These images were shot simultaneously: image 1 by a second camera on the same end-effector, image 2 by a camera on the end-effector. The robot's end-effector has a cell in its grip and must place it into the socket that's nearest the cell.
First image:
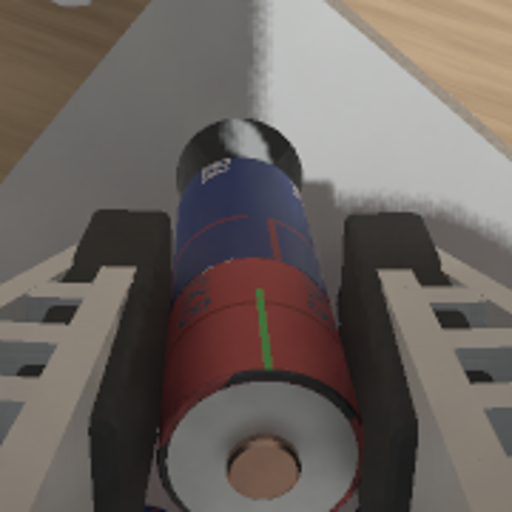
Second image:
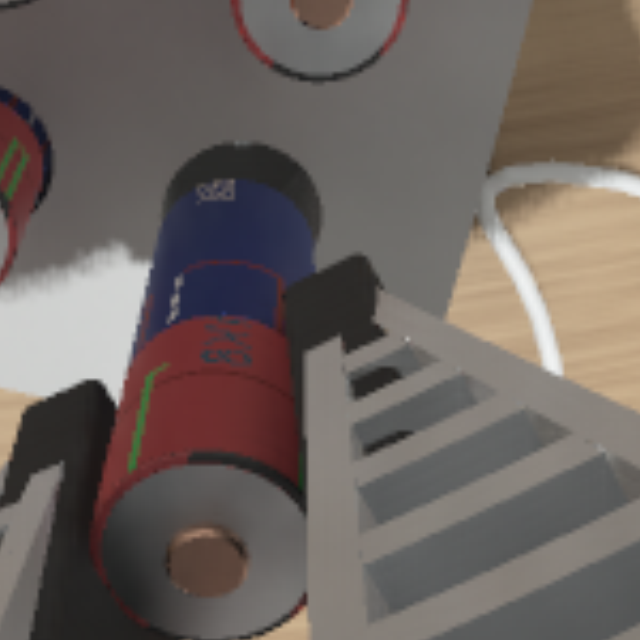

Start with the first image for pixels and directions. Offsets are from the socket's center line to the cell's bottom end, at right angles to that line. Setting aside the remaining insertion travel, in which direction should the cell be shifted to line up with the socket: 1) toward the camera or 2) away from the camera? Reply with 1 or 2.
1
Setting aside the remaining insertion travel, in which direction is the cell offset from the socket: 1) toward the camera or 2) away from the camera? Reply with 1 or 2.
2
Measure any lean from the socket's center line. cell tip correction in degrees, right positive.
3
